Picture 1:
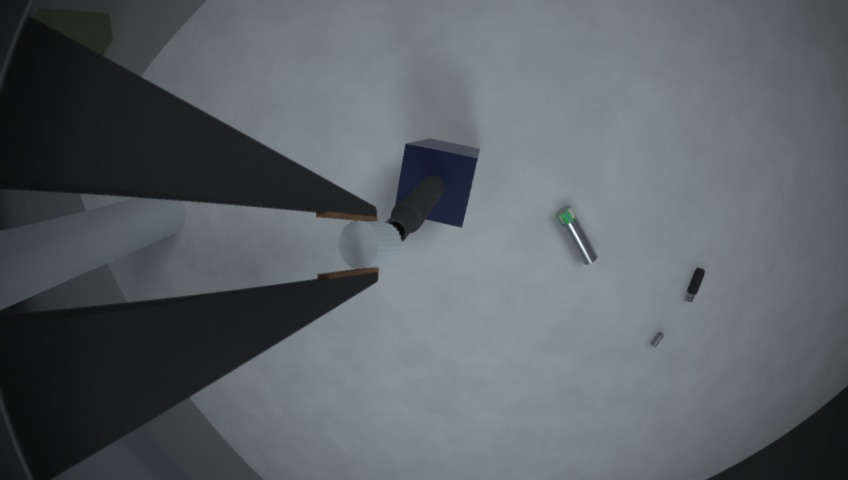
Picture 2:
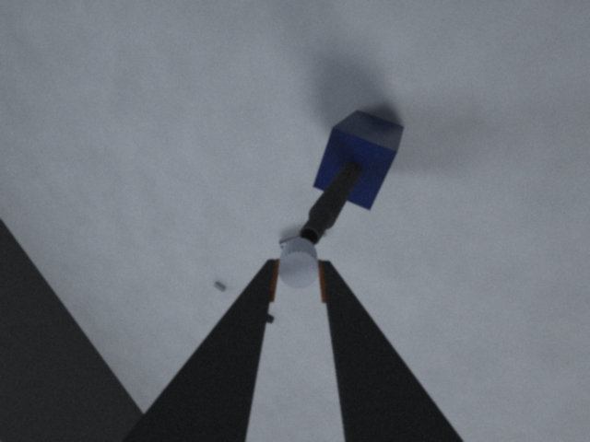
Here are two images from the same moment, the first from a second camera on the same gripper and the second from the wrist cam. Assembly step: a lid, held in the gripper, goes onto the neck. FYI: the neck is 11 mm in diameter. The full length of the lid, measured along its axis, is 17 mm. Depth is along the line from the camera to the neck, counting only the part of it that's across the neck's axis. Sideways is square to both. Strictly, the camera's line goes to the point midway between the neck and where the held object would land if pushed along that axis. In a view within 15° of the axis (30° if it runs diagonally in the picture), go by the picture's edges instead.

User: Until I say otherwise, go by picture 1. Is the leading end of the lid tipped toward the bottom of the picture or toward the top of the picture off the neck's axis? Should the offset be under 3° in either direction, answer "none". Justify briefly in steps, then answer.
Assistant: Leading end at (382, 244)
10 mm back along its center line: (368, 244)
If it were straight, that would be at (374, 253)
The difference has a component of 8.1 px toward the top of the picture
At about 2.72 px/mm, that's 8.1 / 2.72 = 3.0 mm
Its back end leans asin(3.0 / 10) = 17° that way, so its leading end points toward the bottom of the picture
Final answer: Down

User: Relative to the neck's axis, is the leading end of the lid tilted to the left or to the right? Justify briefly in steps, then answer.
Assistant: Leading end at (382, 244)
10 mm back along its center line: (368, 244)
If it were straight, that would be at (374, 253)
The difference has a component of 6.2 px to the left
At about 2.74 px/mm, that's 6.2 / 2.74 = 2.3 mm
Its back end leans asin(2.3 / 10) = 13° that way, so its leading end points to the right
Final answer: Right

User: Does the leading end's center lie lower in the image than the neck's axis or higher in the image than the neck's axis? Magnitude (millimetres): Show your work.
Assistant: Leading end at (382, 244), neck at (394, 231)
Gap along the axis ≈ 17.2 mm
Pushed straight on, it lands at (394, 230)
Its miss has a component of 1.3 px toward the top of the picture
Scale that way ≈ 2.29 px/mm
Offset = 1.3 / 2.29 = 0.6 mm
Final answer: Higher, 0.6 mm
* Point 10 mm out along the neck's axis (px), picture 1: (388, 239)
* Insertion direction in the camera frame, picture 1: [0.18, -0.32, 0.93]
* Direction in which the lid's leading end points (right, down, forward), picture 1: [0.39, 0.00, 0.92]
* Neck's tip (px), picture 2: (309, 236)
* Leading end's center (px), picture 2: (298, 254)
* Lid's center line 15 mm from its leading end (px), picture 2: (298, 268)
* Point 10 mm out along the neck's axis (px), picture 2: (302, 246)
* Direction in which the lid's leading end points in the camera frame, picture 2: [0.01, -0.29, 0.96]
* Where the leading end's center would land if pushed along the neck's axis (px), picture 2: (310, 236)
